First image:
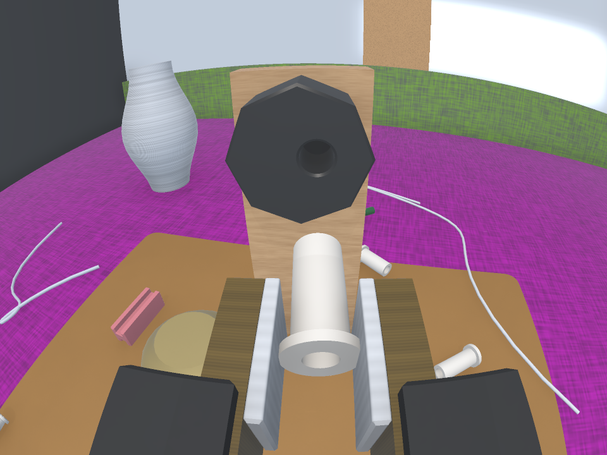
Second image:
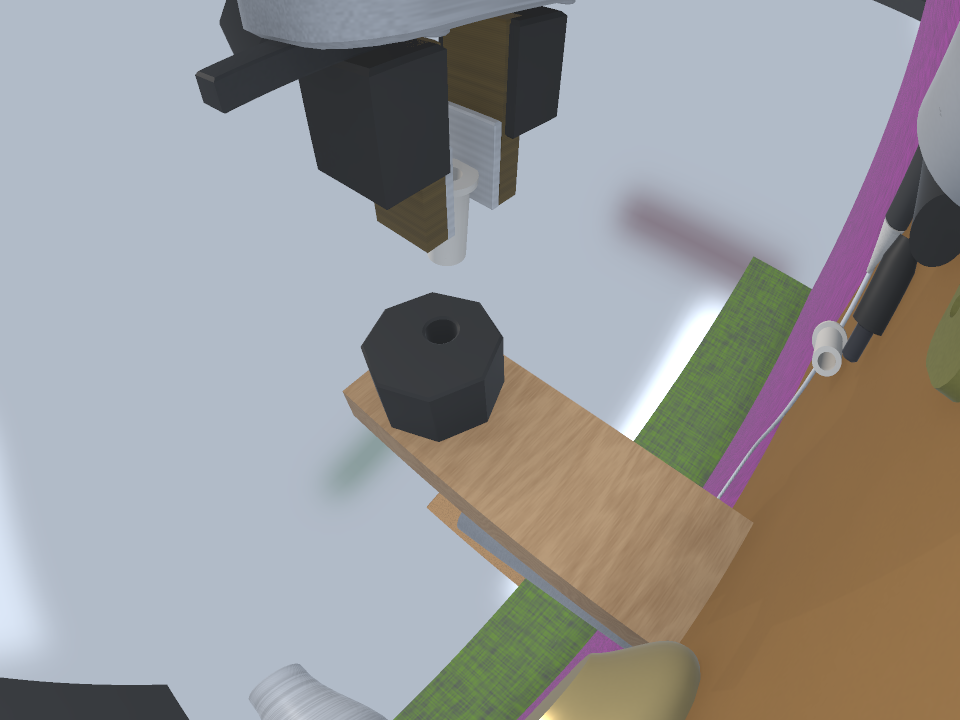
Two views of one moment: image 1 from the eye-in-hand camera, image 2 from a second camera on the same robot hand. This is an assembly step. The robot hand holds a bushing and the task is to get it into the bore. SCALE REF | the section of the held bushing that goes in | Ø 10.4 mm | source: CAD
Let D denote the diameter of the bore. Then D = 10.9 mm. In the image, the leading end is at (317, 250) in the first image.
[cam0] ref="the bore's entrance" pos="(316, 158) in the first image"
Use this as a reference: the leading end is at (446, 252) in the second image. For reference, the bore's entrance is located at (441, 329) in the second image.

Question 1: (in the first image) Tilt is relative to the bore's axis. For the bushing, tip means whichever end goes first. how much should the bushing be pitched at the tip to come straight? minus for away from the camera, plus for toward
-7°
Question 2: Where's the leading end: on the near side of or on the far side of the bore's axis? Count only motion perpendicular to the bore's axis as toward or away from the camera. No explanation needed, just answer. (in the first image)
far side
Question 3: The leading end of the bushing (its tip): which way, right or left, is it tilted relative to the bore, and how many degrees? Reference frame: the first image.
Left, 2°
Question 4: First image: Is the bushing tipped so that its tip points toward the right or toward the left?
Its tip points toward the left.
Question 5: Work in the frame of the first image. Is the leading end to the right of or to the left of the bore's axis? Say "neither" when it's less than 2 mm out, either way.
neither
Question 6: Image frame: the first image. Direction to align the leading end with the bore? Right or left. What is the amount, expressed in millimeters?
0 mm
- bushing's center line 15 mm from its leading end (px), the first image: (319, 308)
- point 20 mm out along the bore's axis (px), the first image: (316, 186)
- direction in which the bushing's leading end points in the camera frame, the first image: [0.01, -0.65, 0.76]
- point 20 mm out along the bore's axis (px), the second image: (433, 285)
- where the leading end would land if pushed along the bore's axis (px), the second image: (458, 340)
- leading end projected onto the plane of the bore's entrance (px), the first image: (318, 180)
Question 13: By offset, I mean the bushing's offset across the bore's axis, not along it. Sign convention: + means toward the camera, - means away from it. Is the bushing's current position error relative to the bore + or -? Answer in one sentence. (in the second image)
The error is +.
